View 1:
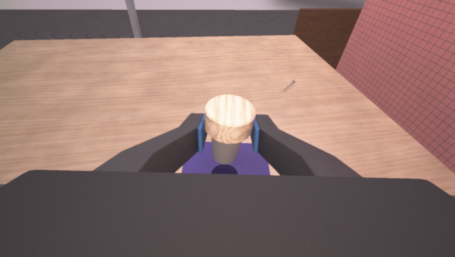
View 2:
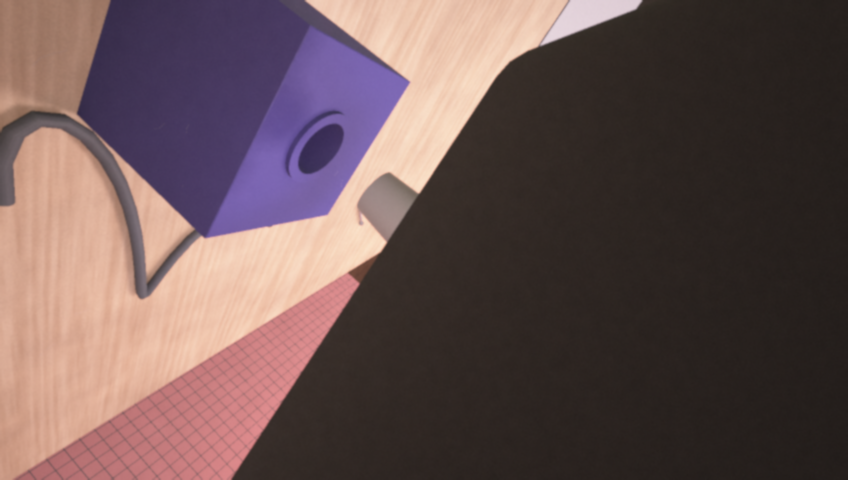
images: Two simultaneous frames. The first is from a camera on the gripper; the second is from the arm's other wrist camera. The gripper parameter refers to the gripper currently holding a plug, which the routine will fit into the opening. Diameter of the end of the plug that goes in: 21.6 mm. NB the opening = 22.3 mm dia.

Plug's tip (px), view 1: x=224, y=154
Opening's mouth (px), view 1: x=224, y=175
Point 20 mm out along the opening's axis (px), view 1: x=225, y=159
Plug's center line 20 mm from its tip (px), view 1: x=227, y=135
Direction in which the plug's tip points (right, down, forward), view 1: [-0.10, 0.73, 0.67]
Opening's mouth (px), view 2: x=321, y=149
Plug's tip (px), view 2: x=374, y=191
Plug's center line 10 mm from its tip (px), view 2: x=395, y=210
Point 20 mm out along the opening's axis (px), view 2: x=361, y=183
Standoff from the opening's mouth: 25.9 mm
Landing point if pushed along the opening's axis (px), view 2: x=323, y=147
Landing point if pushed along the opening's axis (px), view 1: x=223, y=175

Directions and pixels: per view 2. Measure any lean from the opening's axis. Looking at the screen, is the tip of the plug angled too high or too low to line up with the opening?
Too high

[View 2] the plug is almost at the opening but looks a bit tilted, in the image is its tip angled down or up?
its tip is angled up.

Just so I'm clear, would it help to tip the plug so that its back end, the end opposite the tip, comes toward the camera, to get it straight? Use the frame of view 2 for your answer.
Yes

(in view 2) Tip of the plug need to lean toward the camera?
No

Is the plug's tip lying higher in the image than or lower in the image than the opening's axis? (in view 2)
Higher

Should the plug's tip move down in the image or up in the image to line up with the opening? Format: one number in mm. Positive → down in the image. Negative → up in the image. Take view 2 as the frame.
1.0

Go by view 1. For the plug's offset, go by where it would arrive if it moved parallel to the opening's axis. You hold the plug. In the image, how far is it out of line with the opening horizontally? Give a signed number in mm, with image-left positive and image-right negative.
+1.0 mm

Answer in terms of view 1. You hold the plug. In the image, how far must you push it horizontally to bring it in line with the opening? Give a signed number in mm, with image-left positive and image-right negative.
-1.0 mm
